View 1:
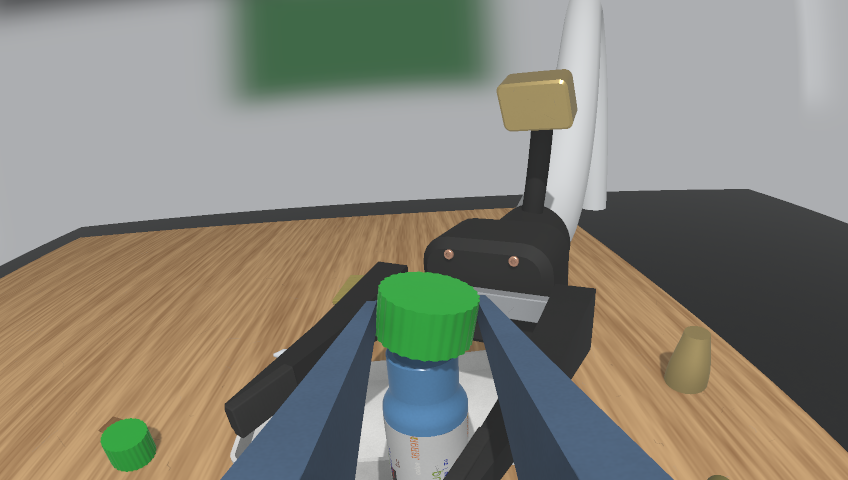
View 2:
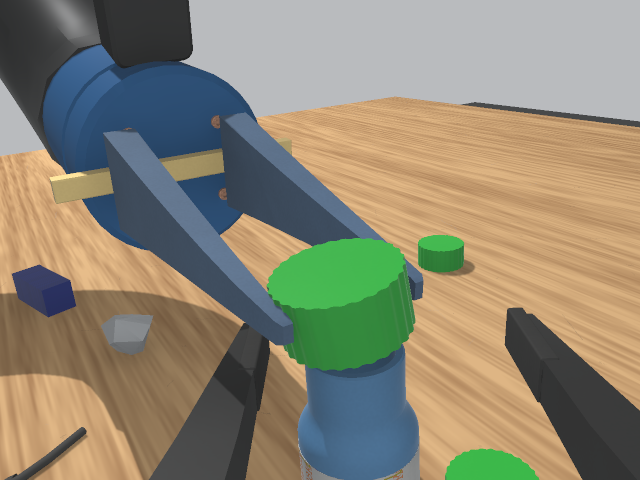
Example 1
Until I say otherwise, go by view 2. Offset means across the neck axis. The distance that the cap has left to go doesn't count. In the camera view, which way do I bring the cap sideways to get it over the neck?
To the right
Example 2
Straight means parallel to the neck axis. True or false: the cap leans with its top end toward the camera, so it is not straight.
True
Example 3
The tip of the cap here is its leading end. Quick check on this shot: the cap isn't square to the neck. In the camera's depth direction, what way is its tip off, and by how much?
Away from the camera, 4.3°
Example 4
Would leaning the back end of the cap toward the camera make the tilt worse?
Yes
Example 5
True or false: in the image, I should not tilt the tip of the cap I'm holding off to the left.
False
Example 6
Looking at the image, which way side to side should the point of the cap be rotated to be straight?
Left
